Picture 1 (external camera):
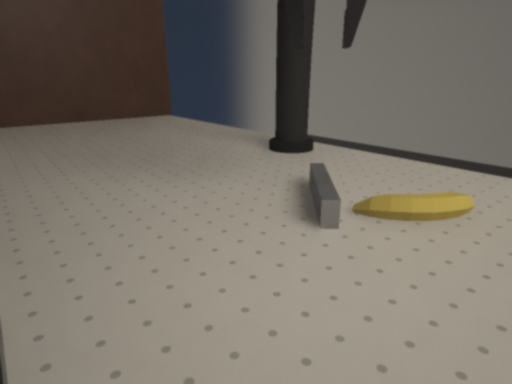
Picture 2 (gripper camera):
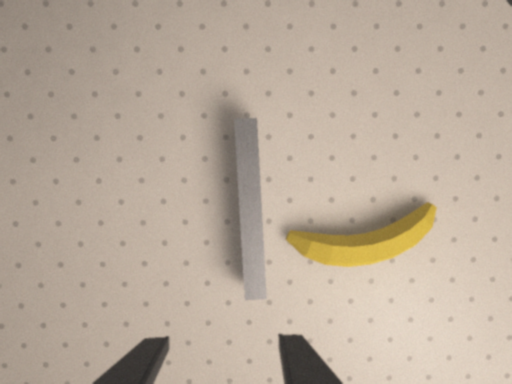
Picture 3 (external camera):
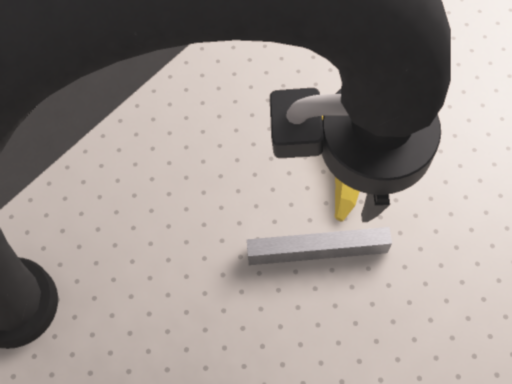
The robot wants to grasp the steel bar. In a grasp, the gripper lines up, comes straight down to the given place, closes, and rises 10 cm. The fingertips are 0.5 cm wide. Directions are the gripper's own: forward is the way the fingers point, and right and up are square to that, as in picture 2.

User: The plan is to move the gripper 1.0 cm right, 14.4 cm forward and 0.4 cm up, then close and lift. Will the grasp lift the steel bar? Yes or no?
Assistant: Yes
